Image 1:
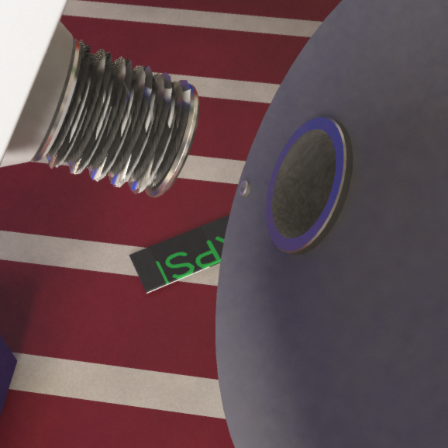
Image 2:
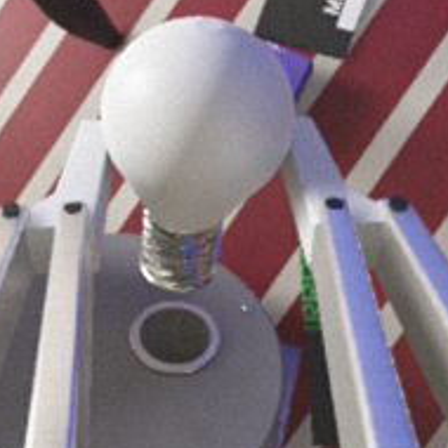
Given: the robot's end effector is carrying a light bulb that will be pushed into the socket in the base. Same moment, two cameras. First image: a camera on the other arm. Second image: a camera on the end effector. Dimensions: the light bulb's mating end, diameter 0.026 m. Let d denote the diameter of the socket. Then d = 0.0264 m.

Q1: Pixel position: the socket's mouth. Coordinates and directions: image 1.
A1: (302, 183)
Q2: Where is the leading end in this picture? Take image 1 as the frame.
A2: (174, 141)
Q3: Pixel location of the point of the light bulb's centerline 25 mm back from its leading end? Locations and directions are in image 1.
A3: (53, 99)
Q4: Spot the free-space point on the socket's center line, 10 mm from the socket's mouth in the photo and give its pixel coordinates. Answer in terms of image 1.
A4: (265, 171)
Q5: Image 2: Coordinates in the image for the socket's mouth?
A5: (175, 334)
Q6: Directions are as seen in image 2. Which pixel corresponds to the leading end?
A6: (177, 266)
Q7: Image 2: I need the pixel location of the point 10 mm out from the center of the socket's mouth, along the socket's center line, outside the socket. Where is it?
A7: (175, 314)
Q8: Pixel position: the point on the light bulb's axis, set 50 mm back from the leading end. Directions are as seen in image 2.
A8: (193, 139)
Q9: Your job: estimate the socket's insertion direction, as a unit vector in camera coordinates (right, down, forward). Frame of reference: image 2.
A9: [-0.02, 0.87, 0.49]
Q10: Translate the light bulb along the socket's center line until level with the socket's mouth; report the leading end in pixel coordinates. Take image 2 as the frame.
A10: (174, 334)
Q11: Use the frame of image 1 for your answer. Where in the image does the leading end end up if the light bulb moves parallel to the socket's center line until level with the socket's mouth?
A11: (302, 183)
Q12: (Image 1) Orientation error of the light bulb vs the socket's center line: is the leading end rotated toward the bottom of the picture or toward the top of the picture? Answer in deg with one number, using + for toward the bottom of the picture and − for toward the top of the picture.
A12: +1.0
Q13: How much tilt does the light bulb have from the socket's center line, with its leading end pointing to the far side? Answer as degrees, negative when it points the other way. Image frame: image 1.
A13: -3.4
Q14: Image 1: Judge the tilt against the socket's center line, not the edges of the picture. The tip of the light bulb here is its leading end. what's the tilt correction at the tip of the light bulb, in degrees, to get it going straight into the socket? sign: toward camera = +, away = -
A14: -3.4°
